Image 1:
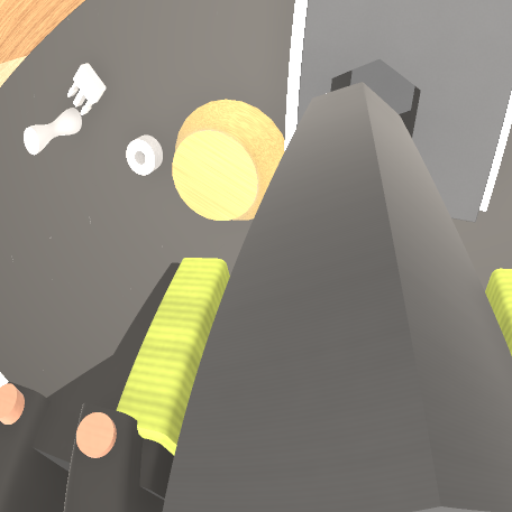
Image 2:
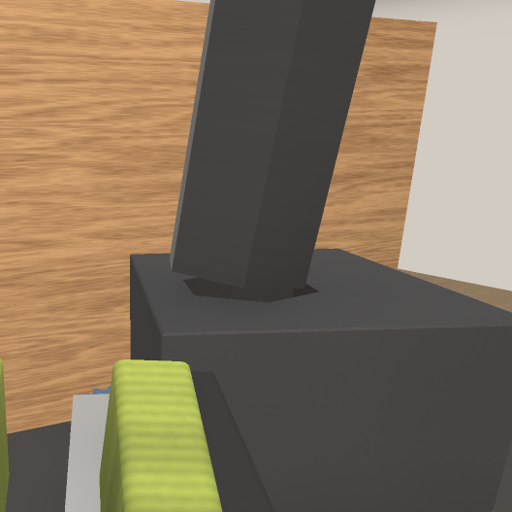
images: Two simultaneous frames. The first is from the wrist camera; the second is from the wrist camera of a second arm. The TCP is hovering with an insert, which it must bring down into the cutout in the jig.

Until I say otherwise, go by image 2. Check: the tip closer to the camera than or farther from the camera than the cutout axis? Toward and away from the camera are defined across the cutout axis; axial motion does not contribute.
closer
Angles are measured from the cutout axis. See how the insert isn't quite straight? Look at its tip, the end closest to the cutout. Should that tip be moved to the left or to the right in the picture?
Right
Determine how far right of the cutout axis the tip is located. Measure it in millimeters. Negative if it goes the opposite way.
-4.1
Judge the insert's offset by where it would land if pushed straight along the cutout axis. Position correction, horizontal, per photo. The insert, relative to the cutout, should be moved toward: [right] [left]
Right
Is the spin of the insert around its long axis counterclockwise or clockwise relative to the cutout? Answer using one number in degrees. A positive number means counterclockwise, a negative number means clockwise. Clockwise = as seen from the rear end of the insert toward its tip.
-6
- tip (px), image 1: [351, 129]
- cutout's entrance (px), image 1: [372, 107]
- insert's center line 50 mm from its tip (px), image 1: [351, 183]
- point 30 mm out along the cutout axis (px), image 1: [364, 126]
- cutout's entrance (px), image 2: [247, 285]
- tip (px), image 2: [232, 272]
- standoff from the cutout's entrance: 5.5 mm
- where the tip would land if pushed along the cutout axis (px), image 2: [231, 293]
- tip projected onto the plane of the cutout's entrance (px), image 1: [353, 126]
